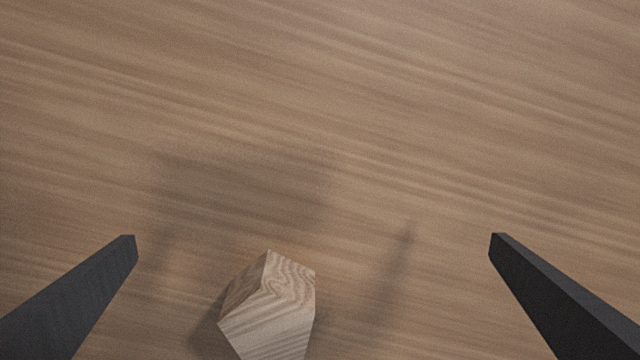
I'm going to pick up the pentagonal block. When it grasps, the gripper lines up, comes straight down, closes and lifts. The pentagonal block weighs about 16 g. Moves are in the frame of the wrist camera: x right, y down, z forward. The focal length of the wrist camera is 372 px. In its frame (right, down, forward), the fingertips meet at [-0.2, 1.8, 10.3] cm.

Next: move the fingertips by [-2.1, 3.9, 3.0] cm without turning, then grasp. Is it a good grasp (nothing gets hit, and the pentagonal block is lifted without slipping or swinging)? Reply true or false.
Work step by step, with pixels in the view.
Open fingertips: [118, 341] and [393, 338]
Their height above the table: 3.8 cm
Way in: clear.
Between the pads: nothing. They close 1.0 cm short of it.
Answer: false

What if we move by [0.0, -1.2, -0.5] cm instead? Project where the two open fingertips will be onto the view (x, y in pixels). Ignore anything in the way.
[126, 202] and [498, 200]

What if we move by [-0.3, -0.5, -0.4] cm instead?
[120, 229] and [486, 226]
